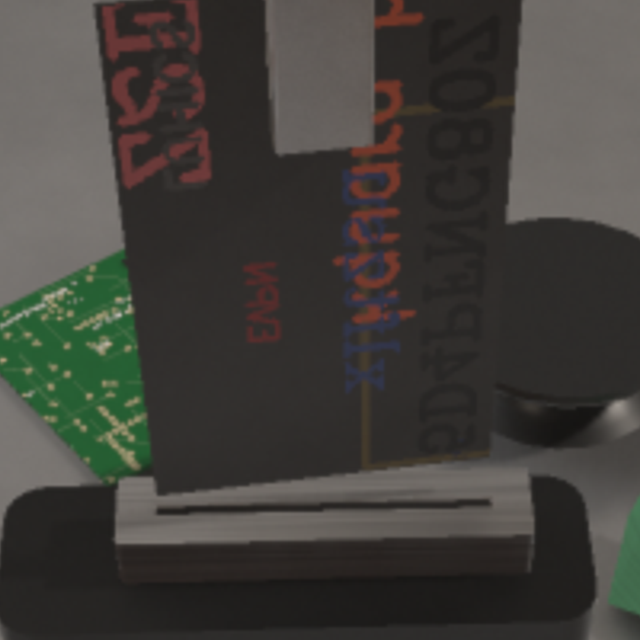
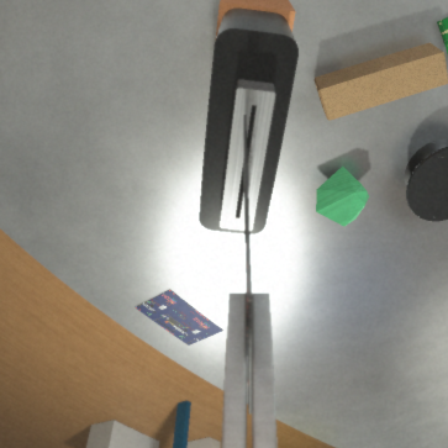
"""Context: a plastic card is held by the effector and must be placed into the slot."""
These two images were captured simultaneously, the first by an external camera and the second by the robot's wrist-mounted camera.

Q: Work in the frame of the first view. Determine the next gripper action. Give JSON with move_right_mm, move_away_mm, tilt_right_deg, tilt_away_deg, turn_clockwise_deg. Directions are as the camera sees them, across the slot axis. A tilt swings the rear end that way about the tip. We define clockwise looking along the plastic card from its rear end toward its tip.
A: {"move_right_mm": -0.1, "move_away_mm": 0.0, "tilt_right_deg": 0, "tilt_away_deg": -1, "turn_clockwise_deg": 7}
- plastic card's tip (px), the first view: x=324, y=475
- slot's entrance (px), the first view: x=324, y=505
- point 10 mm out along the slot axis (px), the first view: x=323, y=463
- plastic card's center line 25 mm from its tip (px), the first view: x=321, y=357
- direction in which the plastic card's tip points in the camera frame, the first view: [-0.01, 0.63, 0.78]
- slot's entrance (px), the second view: x=245, y=166
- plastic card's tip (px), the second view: x=245, y=176
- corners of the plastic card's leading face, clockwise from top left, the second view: x=243, y=117, x=245, y=117, x=246, y=225, x=244, y=225
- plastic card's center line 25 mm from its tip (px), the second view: x=246, y=215
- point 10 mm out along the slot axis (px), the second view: x=244, y=180
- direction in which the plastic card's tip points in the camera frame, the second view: [-0.02, -0.50, 0.87]
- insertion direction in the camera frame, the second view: [0.00, -0.50, 0.87]
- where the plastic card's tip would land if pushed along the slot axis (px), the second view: x=245, y=167
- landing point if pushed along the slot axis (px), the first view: x=325, y=505
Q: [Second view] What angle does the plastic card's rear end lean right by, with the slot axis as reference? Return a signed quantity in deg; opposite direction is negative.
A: 1
